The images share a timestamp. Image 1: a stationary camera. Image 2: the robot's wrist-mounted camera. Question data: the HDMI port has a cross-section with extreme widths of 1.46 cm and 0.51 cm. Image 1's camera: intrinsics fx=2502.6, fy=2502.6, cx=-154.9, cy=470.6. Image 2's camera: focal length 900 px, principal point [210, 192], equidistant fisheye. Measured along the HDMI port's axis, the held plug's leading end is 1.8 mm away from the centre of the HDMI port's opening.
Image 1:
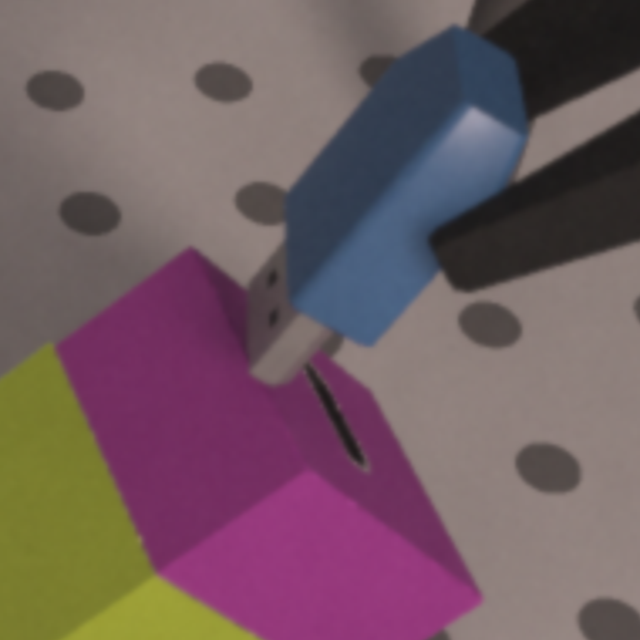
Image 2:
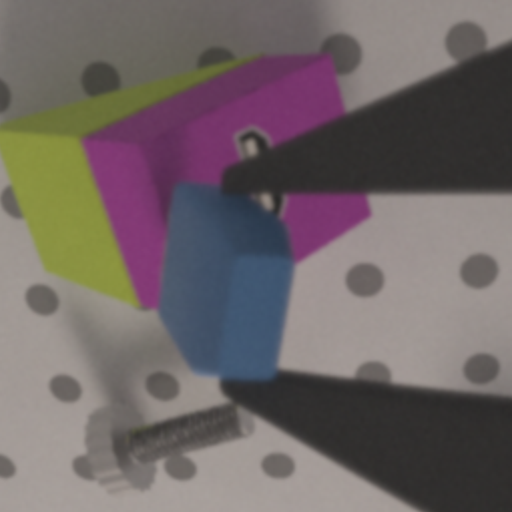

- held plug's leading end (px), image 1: [266, 340]
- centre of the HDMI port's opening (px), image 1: [332, 411]
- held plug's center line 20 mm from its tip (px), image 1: [399, 185]
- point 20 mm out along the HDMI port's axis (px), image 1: [505, 291]
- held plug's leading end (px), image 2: [182, 233]
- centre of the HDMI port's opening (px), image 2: [263, 175]
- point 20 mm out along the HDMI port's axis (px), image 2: [358, 187]
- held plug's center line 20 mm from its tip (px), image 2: [222, 280]
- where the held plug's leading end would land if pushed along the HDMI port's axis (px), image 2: [174, 232]
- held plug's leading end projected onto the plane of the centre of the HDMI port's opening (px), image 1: [250, 351]
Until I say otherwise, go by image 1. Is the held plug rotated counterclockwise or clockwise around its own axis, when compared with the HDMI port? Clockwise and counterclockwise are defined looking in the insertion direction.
clockwise
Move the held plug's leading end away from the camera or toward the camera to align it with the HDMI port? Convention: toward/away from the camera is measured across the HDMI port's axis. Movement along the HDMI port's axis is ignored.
away
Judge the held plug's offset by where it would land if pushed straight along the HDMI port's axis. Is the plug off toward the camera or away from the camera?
toward the camera
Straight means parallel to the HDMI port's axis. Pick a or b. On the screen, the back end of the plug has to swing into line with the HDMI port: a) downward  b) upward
a
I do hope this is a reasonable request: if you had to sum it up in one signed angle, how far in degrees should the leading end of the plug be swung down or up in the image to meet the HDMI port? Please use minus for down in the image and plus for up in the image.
+12.1°
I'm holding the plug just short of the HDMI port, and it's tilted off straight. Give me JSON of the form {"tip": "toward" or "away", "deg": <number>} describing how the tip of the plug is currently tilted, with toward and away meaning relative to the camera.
{"tip": "away", "deg": 17.4}
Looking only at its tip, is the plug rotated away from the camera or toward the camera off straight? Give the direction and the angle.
Away from the camera, 17.4°
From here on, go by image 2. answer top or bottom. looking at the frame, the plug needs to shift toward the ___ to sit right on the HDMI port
top
